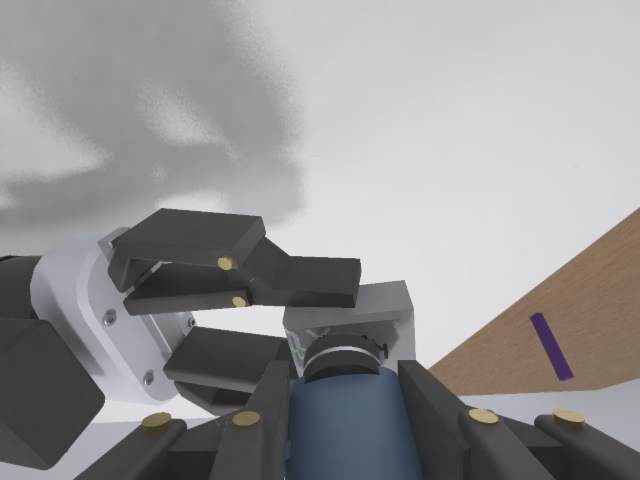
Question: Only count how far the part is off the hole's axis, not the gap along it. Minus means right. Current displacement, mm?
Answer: 1 mm
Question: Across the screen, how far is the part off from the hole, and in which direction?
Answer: 1 mm to the left
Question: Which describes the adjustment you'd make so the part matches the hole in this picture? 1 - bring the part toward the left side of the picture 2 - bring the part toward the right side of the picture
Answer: 2
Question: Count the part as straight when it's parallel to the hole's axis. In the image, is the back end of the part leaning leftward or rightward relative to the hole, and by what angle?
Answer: Rightward, 3°
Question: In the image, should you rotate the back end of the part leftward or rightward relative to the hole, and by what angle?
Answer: Leftward, 3°
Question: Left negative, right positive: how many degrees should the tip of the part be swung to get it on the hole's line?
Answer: 3°
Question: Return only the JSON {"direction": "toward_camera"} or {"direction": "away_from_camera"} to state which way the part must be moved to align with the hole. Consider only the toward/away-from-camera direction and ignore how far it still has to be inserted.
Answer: {"direction": "away_from_camera"}
